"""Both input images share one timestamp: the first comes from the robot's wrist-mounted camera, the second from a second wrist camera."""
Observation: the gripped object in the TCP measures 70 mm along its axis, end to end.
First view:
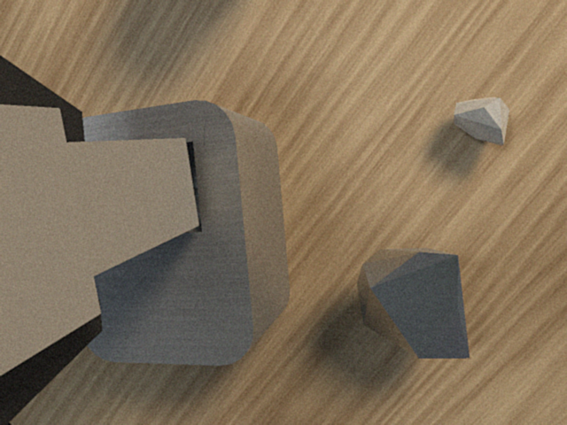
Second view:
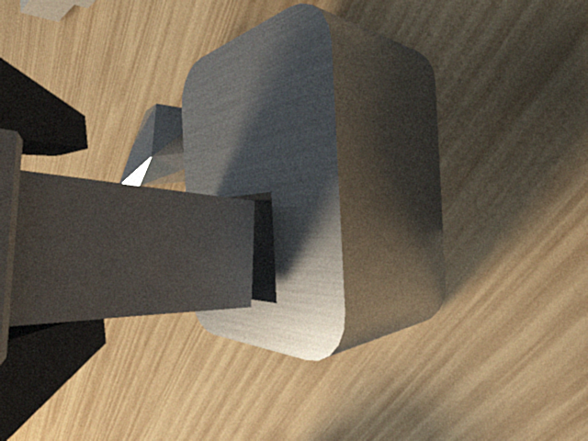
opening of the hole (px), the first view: [157, 190]
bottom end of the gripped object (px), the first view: [153, 186]
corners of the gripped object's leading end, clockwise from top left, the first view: [109, 148], [185, 138], [199, 225], [124, 230]
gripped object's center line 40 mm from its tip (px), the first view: [42, 212]
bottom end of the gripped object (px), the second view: [222, 253]
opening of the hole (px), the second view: [240, 247]
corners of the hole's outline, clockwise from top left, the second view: [210, 199], [271, 191], [276, 303], [214, 294]
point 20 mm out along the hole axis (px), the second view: [169, 253]
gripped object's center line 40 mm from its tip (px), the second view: [47, 248]
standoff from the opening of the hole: 4.5 mm
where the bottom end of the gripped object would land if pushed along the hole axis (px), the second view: [237, 251]
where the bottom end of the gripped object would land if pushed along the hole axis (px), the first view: [162, 186]
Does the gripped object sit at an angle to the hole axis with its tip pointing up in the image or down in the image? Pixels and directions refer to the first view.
up
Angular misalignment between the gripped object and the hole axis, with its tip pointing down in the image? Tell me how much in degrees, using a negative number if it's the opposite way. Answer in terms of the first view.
-6.1
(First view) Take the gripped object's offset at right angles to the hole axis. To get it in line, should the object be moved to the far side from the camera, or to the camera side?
To the far side from the camera, 1.6 mm.
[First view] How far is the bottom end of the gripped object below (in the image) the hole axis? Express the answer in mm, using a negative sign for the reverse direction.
-1.2
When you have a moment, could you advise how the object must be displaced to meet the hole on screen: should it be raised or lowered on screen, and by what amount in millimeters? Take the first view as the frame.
Lowered, 1.2 mm
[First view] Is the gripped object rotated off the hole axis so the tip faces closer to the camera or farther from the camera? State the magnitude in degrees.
farther, 0.3 degrees
